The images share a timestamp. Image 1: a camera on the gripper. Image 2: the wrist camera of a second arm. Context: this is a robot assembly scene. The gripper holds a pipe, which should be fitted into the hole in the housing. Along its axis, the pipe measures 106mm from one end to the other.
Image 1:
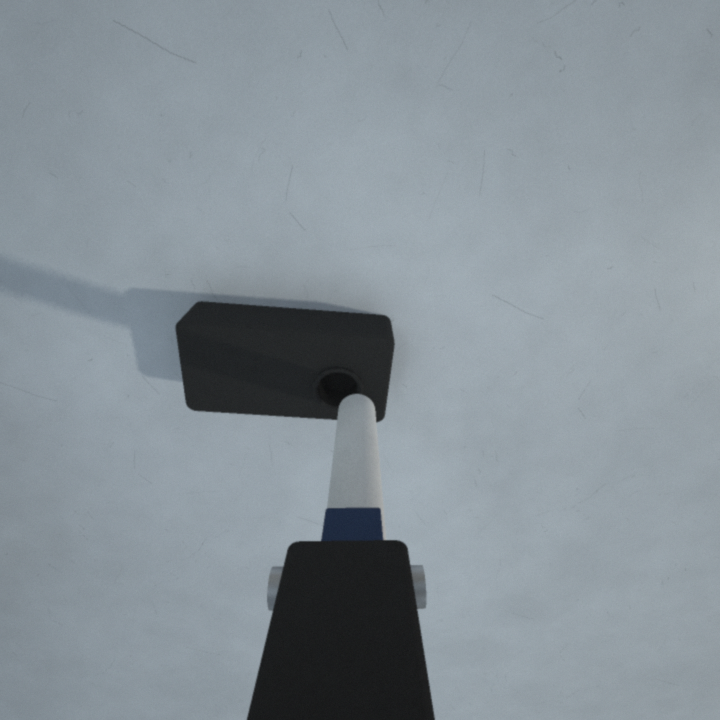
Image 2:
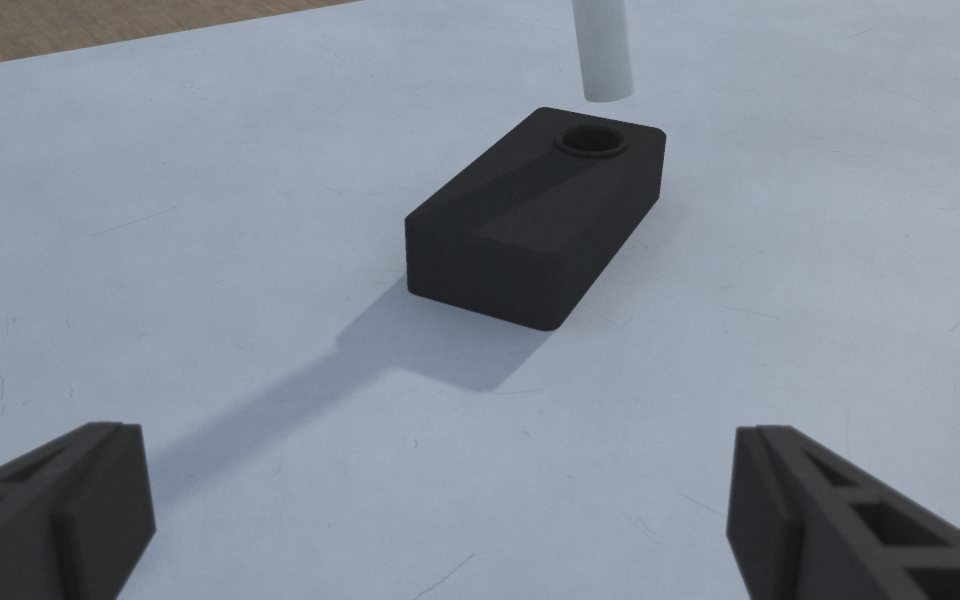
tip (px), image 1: (356, 411)
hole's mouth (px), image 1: (337, 391)
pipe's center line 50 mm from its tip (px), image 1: (355, 484)
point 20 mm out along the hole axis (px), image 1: (335, 420)
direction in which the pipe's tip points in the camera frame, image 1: [0.00, -0.30, 0.96]
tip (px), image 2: (609, 93)
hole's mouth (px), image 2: (591, 138)
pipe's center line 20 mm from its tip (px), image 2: (601, 24)
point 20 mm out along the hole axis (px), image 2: (596, 70)
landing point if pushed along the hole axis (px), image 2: (606, 129)
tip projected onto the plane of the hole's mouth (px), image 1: (356, 395)
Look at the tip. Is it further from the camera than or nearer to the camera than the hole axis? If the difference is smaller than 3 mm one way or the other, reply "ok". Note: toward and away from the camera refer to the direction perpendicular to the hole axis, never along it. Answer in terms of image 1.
ok
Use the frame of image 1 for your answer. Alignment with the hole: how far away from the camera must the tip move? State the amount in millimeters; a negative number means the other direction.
-2.0
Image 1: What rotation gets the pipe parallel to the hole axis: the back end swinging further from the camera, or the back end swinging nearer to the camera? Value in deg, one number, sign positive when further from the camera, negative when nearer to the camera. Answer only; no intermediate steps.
11
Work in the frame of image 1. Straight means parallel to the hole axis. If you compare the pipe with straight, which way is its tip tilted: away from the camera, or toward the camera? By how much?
Away from the camera, 11 degrees
